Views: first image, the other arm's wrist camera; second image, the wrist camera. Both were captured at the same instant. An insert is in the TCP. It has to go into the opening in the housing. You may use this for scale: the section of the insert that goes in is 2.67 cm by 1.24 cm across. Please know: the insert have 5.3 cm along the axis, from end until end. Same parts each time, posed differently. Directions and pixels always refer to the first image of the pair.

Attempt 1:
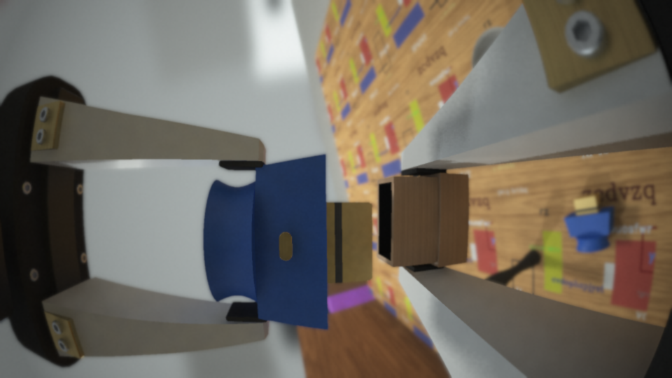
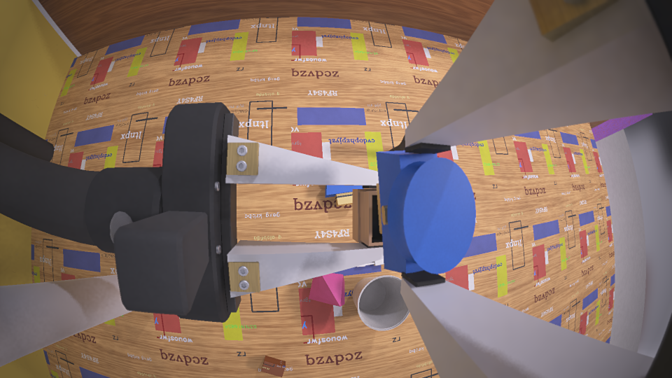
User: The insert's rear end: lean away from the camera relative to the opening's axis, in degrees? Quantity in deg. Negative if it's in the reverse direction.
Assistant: 0

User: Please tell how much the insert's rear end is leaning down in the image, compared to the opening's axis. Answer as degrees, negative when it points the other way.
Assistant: 0

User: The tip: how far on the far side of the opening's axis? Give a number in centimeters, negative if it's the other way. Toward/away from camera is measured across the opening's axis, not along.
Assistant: 0.18

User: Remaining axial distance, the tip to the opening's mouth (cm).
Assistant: 0.62 cm

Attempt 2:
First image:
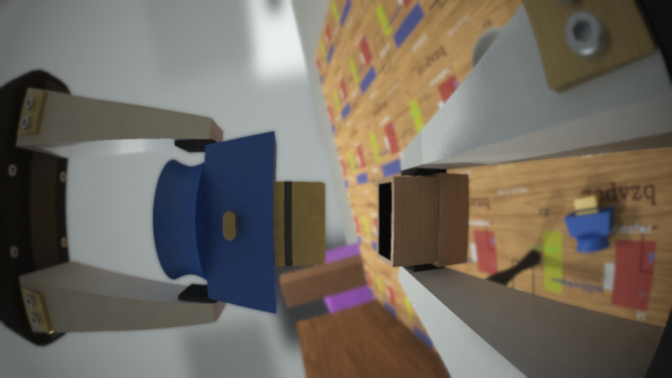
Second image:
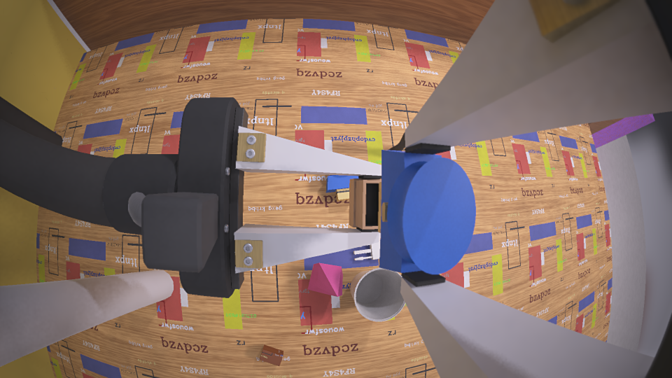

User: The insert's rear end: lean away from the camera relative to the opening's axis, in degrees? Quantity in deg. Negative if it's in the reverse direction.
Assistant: 0

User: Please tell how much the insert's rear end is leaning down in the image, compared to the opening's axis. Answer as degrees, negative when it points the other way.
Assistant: 0

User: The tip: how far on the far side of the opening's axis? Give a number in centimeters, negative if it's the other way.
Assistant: 0.00

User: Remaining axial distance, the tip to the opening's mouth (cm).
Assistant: 2.24 cm

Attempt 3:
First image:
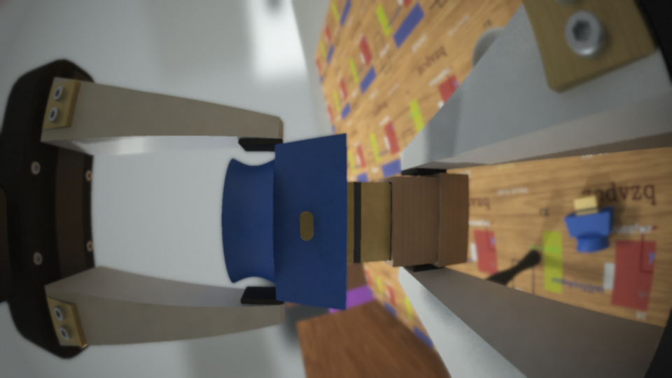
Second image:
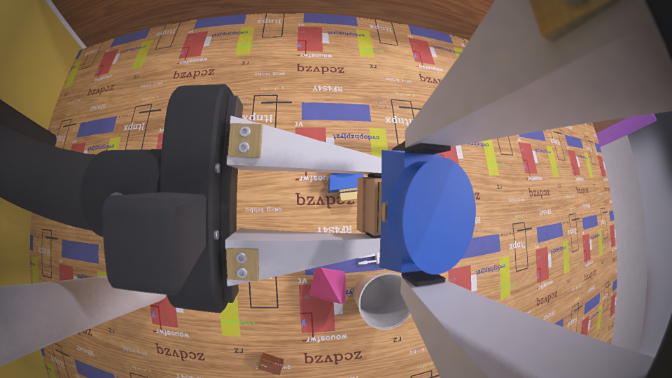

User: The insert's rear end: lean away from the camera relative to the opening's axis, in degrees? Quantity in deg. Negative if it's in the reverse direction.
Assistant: 0

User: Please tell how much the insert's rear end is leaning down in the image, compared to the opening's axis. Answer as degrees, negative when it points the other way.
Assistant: 0

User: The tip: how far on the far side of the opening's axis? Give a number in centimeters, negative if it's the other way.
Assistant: 0.00

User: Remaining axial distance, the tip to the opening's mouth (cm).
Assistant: 0.02 cm

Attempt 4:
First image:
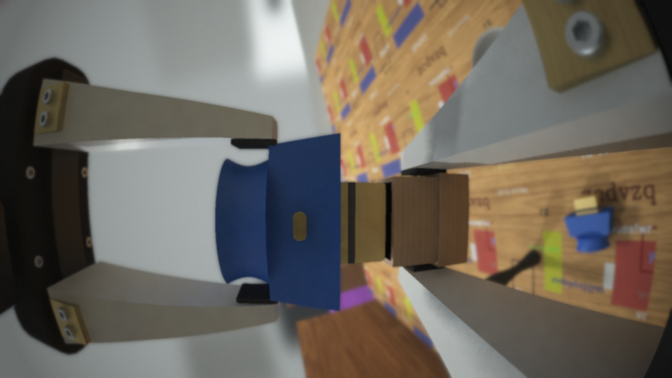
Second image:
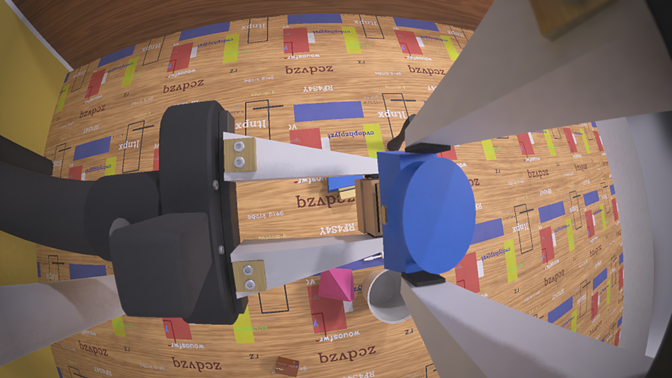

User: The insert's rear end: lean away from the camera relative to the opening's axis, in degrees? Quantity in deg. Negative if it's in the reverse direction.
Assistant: 0

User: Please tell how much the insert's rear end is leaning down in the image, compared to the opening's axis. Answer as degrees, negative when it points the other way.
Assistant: 0

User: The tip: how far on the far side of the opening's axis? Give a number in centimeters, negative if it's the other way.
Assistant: 0.00

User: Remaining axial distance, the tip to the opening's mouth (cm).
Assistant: 0.21 cm

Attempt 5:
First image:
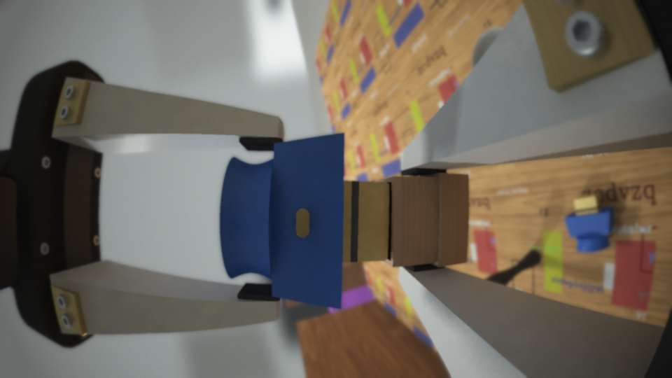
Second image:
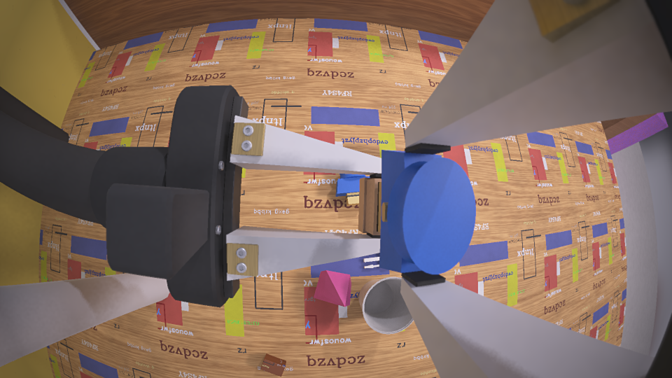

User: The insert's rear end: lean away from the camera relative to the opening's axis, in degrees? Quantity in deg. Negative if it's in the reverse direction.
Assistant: 3

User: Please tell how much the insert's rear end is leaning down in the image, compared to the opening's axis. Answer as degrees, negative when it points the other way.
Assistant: -1

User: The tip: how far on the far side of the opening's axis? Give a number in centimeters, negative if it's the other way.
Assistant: -0.01

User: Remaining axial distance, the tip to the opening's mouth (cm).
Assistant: 0.07 cm
